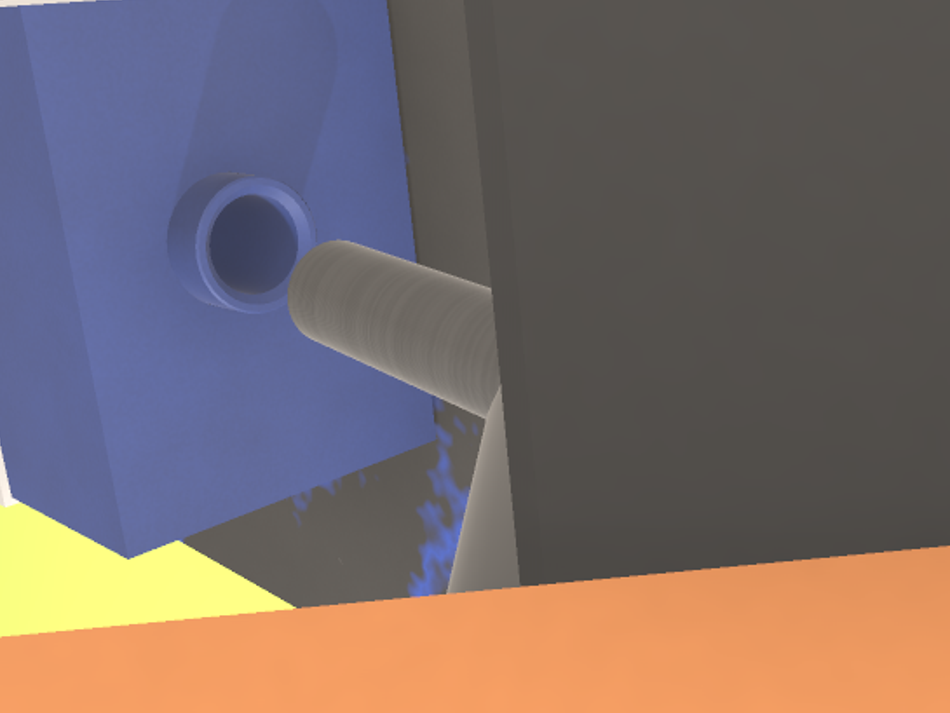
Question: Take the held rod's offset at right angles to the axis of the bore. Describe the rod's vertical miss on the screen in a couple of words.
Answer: Too far down

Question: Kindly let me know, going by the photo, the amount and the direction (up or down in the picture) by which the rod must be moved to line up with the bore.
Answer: Up, 5.3 mm

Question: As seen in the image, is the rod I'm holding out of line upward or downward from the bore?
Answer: downward

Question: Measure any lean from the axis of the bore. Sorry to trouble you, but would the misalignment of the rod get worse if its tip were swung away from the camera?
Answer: Yes

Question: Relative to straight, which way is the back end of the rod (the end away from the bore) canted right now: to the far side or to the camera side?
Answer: Camera side

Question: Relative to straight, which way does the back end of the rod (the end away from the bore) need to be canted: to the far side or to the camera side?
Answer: Far side

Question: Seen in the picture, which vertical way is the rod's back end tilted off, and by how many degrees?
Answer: Down, 5°

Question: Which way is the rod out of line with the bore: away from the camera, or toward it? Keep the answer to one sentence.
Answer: It is out of line away from the camera.
